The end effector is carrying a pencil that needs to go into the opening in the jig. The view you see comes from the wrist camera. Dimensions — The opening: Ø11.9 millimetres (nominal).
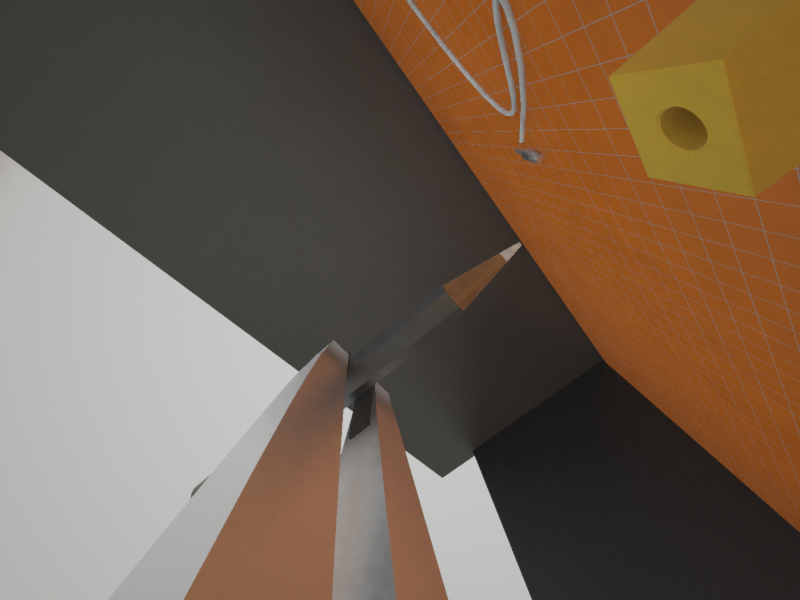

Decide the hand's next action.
Move the pencil 3.0 mm down in the image and 1.1 mm towards the camera. Then slide it straight in.

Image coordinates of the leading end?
(520, 243)

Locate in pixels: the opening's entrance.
(680, 131)

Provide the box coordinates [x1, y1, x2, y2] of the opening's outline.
[658, 108, 705, 152]

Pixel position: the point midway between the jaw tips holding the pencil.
(353, 371)

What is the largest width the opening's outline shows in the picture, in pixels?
53 px

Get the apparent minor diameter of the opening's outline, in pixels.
37 px

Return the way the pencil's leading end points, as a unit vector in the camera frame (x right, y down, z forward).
[0.75, -0.63, -0.18]

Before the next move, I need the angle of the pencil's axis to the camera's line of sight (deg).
80.4°

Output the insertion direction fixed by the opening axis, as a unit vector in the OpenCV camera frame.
[0.75, -0.63, -0.18]

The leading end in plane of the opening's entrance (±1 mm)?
No

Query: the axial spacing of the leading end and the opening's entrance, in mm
42.6 mm

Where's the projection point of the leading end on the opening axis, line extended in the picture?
(528, 252)

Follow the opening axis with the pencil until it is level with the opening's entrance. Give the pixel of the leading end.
(668, 123)
